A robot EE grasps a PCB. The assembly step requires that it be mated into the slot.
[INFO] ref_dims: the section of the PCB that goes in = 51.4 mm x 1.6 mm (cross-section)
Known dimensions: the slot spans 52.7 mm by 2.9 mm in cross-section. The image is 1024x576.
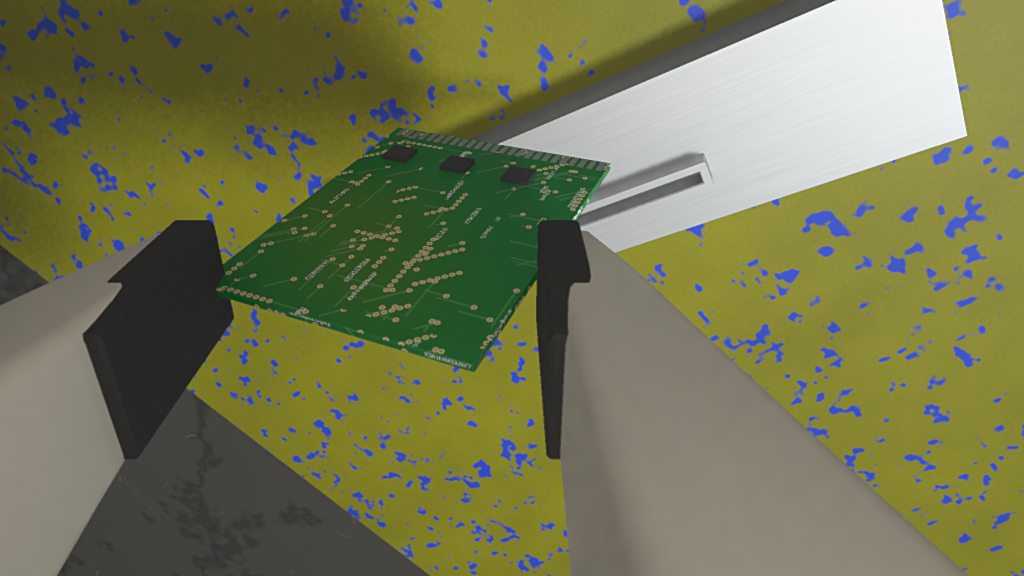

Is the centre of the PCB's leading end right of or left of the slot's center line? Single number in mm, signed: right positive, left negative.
-27.7

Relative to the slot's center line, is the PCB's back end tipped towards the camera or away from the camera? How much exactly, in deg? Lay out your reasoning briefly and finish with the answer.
Leading end at [498, 147]
50 mm back along its center line: [376, 272]
If it were straight, that would be at [440, 257]
The difference has a component of 39.3 px away from the camera
At about 5.01 px/mm, that's 39.3 / 5.01 = 7.8 mm
Its back end leans asin(7.8 / 50) = 9° that way, so its leading end points towards the camera
So: away, 9 deg

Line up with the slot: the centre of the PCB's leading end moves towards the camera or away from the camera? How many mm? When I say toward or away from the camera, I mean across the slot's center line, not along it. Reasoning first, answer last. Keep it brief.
Leading end at [498, 147], slot at [600, 213]
Gap along the axis ≈ 18.5 mm
Pushed straight in, it lands at [513, 120]
Its miss has a component of 64.4 px towards the camera
Scale that way ≈ 3.73 px/mm
Offset = 64.4 / 3.73 = 17.3 mm
So: away, 17.3 mm

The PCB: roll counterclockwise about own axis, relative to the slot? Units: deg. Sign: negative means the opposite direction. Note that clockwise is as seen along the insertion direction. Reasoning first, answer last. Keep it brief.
Across its leading end, its midline runs from [401, 130] to [607, 165]
Matched to the slot, that would run from [416, 174] to [598, 113]
So it's rolled about 26° clockwise
So: -26

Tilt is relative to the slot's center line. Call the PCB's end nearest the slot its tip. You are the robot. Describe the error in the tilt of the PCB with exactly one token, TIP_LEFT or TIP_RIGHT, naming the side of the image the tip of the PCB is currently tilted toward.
TIP_RIGHT

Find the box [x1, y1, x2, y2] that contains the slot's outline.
[507, 172, 703, 250]

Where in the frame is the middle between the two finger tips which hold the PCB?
[381, 271]

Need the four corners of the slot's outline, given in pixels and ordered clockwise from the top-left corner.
[507, 241], [699, 172], [703, 182], [512, 250]

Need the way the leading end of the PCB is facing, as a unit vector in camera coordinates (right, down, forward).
[0.41, -0.57, 0.71]

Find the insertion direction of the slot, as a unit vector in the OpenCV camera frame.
[0.18, -0.53, 0.83]

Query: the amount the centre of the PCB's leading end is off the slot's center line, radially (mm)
32.6 mm
